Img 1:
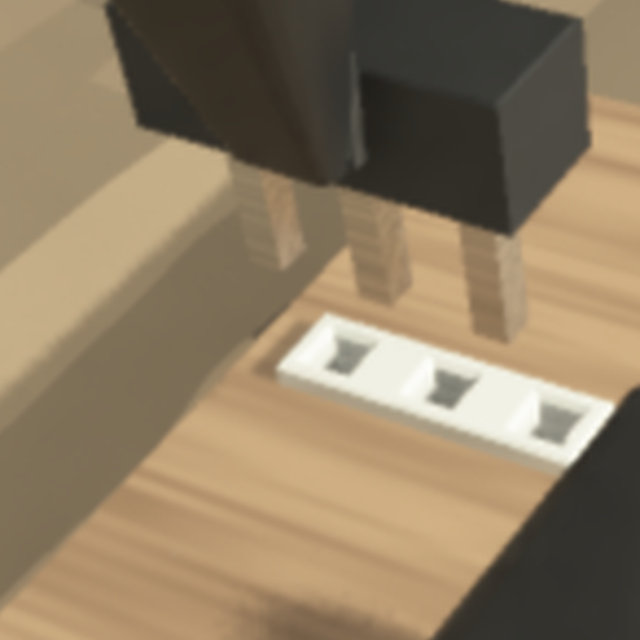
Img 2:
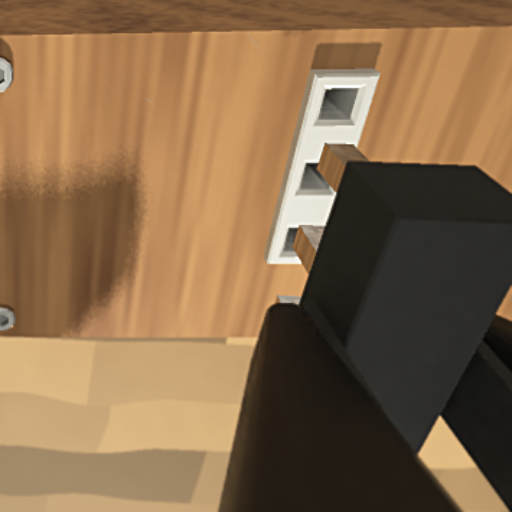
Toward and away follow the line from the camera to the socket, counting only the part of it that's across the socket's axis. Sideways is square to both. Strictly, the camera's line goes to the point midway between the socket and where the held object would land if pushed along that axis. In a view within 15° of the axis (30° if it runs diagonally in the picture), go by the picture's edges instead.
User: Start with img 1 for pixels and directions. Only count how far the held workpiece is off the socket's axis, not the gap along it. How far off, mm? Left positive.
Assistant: 4.2 mm

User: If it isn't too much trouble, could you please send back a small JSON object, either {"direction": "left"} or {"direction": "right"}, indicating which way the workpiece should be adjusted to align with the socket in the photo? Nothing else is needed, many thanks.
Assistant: {"direction": "right"}

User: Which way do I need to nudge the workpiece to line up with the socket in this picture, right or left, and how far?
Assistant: Right, 4.2 mm

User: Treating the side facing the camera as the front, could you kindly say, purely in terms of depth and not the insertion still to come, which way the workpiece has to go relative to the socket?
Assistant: Toward the back

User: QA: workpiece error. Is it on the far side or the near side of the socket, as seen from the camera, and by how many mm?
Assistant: Near side, 6.6 mm

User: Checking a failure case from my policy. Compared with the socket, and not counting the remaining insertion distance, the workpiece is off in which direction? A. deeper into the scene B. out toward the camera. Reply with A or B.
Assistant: B

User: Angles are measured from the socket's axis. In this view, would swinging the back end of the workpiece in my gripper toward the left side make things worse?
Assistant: Yes

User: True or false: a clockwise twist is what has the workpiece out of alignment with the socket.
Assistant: True

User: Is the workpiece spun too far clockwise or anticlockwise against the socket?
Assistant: clockwise
